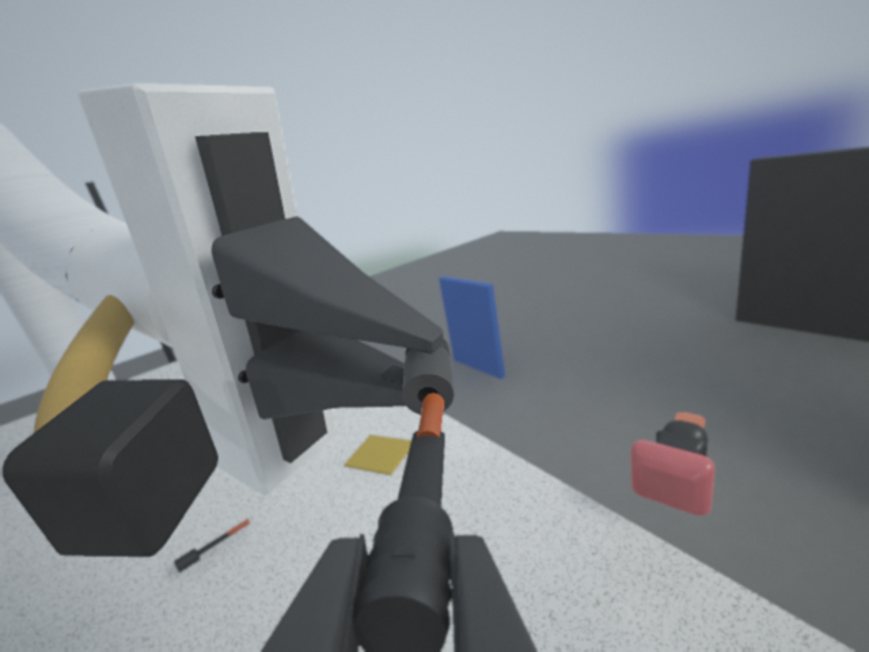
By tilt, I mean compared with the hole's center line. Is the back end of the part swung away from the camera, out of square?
No

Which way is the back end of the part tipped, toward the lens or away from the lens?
Toward the lens

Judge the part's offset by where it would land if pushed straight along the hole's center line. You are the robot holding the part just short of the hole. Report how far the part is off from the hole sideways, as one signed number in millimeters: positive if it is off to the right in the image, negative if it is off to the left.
+1.4 mm

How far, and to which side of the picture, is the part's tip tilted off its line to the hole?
4.7° to the right

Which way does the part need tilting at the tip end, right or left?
Left
